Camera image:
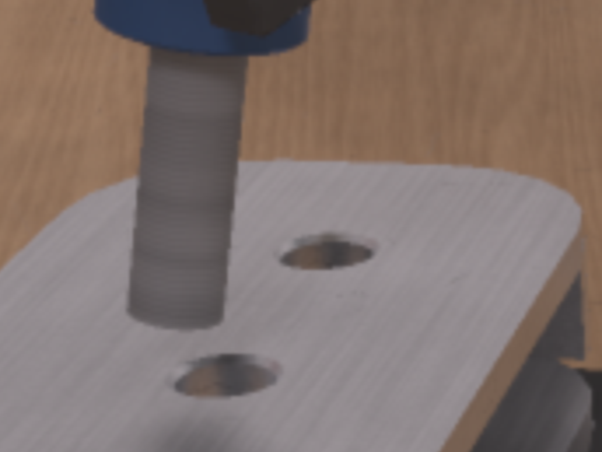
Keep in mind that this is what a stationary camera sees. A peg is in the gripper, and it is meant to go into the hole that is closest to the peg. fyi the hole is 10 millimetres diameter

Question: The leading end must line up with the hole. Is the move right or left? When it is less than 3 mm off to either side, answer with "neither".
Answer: right
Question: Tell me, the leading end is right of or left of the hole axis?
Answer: left
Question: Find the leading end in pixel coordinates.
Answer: (175, 314)
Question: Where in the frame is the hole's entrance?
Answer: (225, 375)
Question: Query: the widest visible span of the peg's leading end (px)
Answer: 96 px
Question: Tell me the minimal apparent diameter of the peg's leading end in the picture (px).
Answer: 31 px
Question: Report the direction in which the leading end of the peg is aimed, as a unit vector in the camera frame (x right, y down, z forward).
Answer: [-0.15, 0.93, 0.32]
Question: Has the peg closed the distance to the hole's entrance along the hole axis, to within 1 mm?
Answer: no
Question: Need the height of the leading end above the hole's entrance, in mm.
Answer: 7 mm
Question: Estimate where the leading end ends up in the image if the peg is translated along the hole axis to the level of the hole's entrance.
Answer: (181, 381)
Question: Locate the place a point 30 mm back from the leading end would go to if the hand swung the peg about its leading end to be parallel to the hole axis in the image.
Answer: (145, 15)
